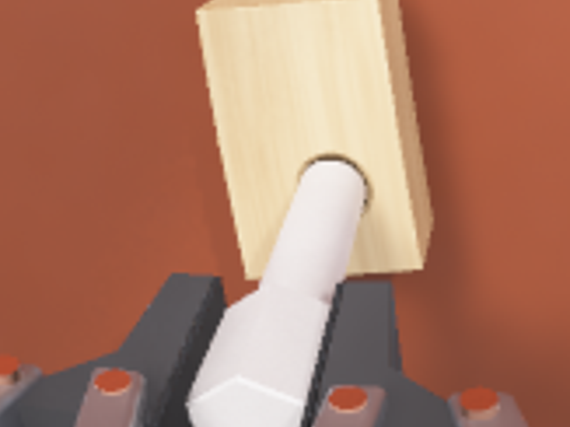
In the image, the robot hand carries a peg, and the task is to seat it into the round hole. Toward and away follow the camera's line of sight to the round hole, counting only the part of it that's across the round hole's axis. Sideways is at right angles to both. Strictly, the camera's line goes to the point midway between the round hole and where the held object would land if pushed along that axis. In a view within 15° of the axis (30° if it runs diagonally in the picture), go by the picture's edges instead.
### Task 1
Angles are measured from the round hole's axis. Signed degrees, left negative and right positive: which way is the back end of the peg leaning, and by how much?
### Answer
+3.2°

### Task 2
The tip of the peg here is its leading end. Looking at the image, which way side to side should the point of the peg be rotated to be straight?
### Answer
Right

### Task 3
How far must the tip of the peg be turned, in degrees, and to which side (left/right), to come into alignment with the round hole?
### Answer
3.2 degrees, right

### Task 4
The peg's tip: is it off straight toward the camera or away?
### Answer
Toward, by 4.5°.
